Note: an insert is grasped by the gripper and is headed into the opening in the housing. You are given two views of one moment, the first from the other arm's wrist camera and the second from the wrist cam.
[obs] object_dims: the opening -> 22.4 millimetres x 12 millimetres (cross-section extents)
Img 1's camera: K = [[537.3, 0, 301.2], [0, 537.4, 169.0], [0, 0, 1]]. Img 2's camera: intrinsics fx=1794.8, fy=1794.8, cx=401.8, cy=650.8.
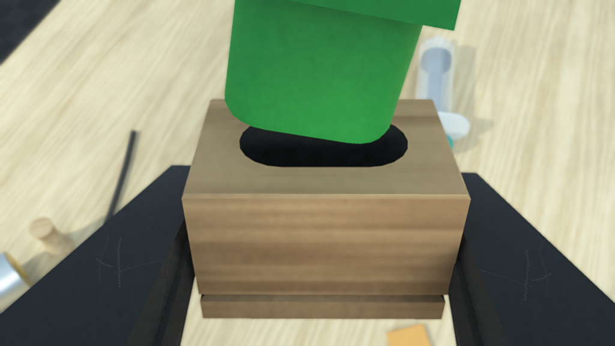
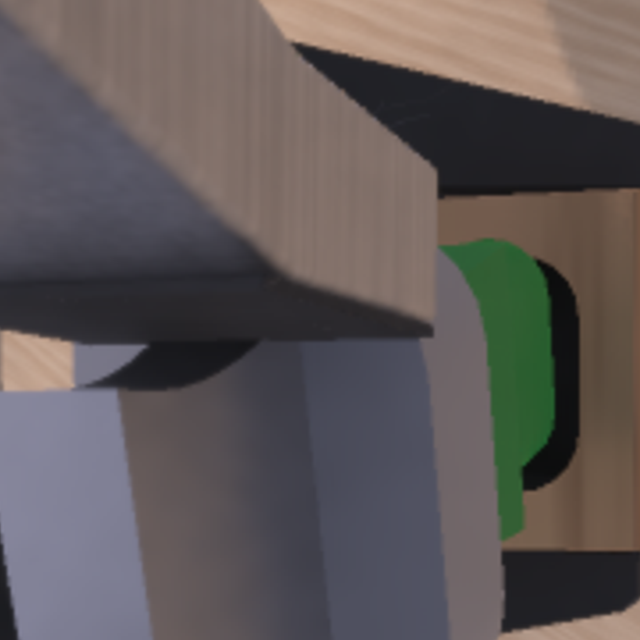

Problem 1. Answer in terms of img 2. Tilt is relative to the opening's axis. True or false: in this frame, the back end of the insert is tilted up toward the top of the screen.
False

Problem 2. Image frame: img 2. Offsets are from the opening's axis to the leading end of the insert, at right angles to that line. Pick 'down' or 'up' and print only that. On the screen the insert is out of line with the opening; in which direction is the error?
up

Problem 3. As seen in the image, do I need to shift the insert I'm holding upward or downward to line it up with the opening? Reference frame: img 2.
downward

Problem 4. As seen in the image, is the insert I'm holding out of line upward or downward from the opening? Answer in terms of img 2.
upward
